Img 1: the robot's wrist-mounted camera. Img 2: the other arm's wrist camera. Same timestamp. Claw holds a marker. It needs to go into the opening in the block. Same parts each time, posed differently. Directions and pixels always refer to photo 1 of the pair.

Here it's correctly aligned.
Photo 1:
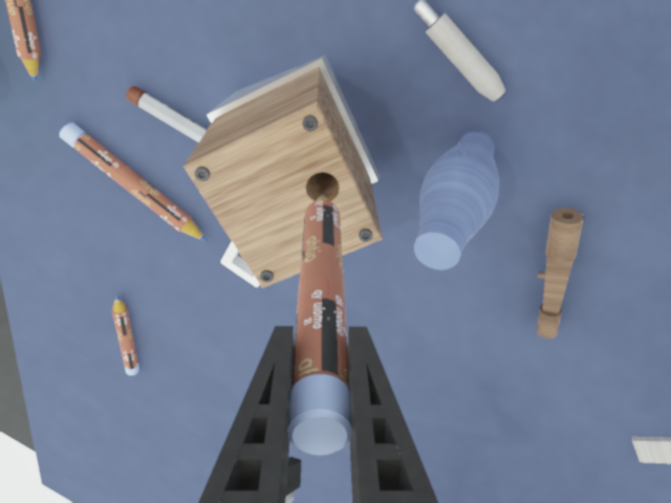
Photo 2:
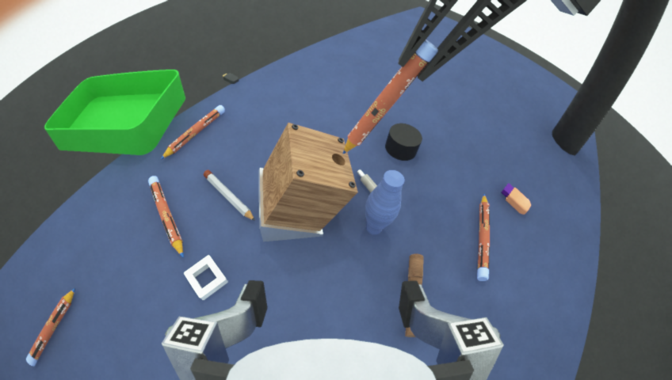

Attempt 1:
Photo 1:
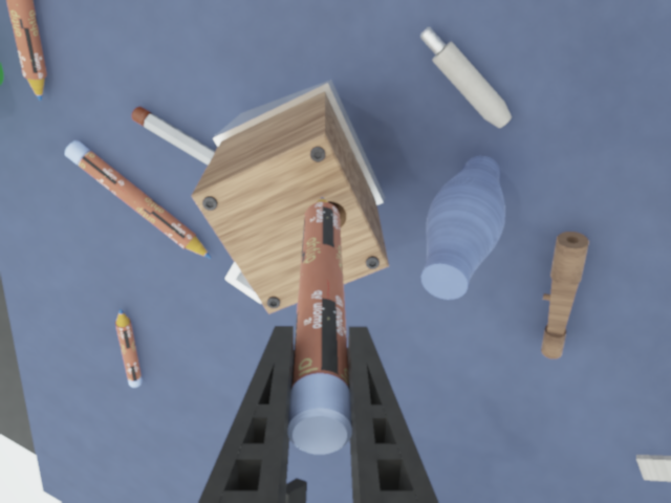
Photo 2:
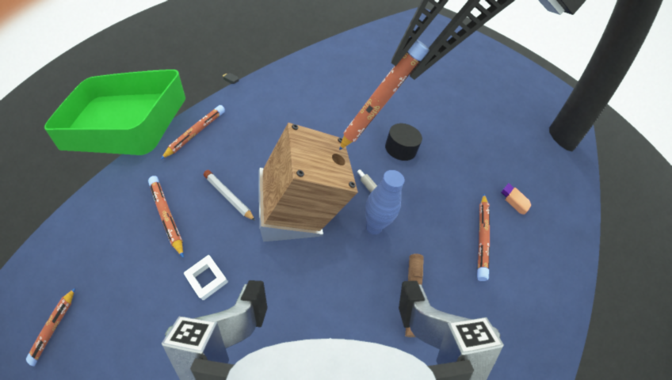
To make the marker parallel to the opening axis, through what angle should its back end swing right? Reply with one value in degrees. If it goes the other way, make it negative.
0
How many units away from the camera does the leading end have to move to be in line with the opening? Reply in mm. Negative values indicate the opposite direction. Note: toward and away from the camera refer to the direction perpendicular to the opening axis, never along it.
9.2
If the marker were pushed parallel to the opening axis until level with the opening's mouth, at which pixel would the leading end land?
x=322, y=195
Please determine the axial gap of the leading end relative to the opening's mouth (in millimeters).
2.9
